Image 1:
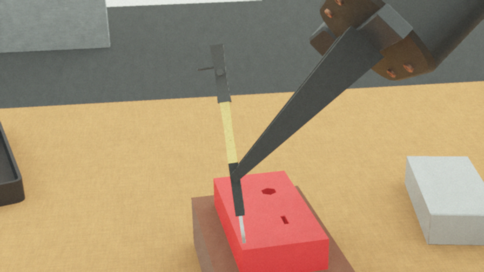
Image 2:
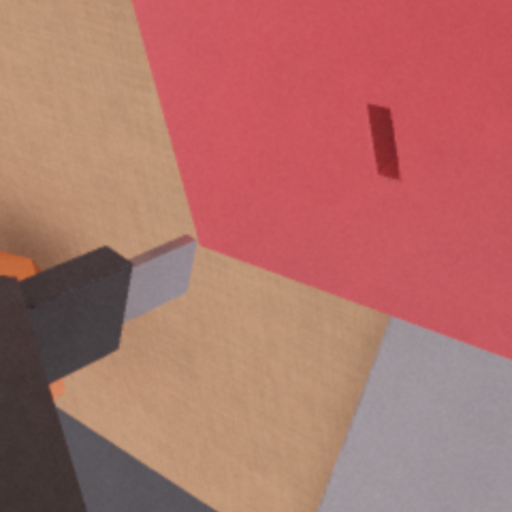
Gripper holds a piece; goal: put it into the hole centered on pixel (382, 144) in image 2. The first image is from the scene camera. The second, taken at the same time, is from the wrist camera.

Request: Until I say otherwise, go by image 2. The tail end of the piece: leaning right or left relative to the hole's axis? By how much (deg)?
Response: left, 15°

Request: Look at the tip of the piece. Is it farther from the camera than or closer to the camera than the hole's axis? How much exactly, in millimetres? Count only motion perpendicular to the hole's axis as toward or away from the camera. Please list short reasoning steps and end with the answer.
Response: Image 2: tip at (187, 263), hole at (382, 144)
Image 1: tip at (244, 241), hole at (284, 219)
Let g be the gap along the axis, d the offset away from image 2's camera, and s the offset to the right in image 2
s ≈ -6.4 mm
In image 2 it looks 25.0 mm out along the axis: 0.74 g + 0.67 d + 0.03 s = 25.0
In image 1 it looks -10.3 mm out along the axis: 0.88 g - 0.45 d - 0.18 s = -10.3
Solving: g = 4.0 mm, d = 33.2 mm
Answer: farther, 33.2 mm

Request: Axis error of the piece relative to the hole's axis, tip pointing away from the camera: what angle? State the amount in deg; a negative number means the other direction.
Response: 16

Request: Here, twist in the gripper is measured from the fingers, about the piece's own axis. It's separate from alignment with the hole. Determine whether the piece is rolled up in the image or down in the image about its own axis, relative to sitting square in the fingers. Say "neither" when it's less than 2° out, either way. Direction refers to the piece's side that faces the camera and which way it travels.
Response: neither

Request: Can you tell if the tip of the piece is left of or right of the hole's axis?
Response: left

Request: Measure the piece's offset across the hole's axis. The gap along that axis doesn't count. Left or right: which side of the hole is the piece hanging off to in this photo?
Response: left

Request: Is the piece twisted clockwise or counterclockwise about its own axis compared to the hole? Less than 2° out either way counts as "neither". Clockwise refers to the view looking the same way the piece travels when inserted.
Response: clockwise

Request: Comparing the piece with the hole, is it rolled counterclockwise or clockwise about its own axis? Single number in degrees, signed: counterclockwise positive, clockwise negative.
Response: -11

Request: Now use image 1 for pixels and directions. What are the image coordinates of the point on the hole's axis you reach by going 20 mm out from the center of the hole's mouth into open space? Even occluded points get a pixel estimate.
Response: (284, 183)

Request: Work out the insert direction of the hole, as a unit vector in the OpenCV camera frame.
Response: [0.02, 0.93, 0.37]

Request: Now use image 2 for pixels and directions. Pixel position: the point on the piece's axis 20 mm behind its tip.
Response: (64, 319)

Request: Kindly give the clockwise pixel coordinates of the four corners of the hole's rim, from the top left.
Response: (365, 104), (389, 109), (399, 182), (376, 176)

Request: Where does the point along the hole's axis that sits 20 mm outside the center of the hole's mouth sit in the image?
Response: (263, 282)

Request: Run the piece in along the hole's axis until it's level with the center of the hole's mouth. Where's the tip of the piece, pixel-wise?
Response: (206, 243)

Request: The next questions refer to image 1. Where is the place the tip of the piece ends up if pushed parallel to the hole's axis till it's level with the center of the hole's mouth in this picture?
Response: (244, 248)
